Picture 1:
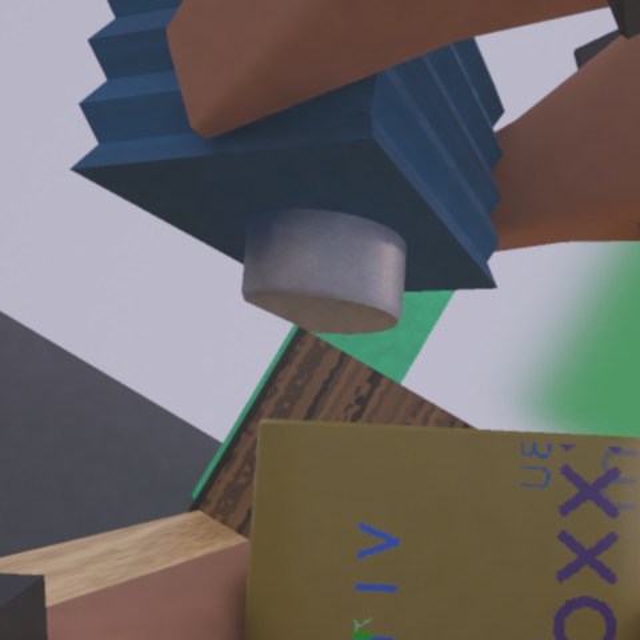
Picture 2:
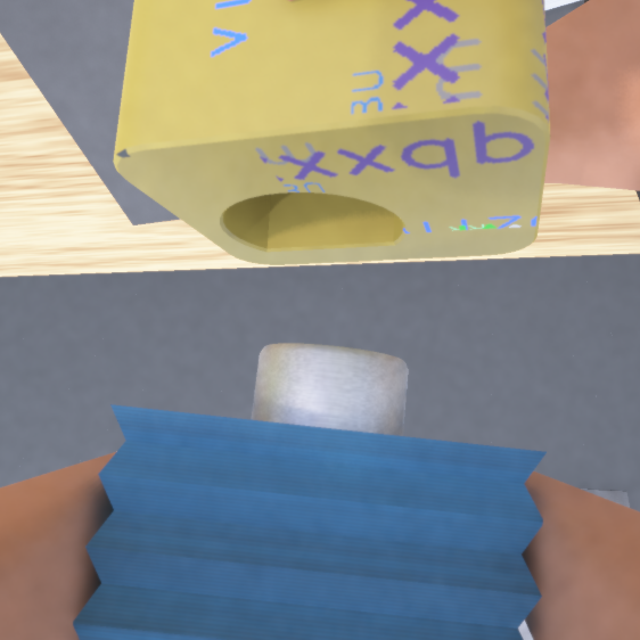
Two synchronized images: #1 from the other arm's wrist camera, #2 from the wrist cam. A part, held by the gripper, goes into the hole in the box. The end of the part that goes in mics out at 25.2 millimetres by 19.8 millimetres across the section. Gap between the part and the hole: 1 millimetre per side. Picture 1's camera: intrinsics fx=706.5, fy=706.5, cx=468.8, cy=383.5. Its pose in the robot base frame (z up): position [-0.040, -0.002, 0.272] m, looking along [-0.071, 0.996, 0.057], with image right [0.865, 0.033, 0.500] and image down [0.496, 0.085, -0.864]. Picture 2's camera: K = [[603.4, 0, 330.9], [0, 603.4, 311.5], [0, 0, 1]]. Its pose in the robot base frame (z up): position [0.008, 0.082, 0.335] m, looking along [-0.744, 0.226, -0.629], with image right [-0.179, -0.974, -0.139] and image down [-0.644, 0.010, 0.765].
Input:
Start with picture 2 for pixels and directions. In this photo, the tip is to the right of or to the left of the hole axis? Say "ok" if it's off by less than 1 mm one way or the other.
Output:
right

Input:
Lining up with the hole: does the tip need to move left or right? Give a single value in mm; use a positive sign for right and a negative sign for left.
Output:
-4.3
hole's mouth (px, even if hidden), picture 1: (415, 430)
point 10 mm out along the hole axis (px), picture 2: (310, 294)
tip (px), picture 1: (319, 316)
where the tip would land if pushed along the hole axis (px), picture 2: (338, 261)
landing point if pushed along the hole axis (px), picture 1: (312, 425)
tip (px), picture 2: (334, 356)
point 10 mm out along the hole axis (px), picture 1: (419, 364)

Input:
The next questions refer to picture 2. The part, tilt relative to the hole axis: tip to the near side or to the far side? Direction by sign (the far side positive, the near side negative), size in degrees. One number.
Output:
-1.3
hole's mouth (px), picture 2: (313, 230)

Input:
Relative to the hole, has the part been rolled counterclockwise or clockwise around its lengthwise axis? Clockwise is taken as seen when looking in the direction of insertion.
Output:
clockwise

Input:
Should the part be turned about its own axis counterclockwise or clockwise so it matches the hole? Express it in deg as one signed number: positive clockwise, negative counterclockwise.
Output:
-17.3
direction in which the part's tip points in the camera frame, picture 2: [0.11, -0.97, 0.20]

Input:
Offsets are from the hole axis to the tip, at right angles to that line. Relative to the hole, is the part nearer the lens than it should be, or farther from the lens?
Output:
Farther

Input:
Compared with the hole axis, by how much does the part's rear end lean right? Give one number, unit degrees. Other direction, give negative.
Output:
-3.7
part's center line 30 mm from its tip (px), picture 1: (334, 134)
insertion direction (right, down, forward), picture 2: [0.04, -0.97, 0.22]

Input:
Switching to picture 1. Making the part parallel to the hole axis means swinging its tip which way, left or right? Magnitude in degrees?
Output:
right, 0.3°

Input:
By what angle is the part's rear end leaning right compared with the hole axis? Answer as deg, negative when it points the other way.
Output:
+0.3
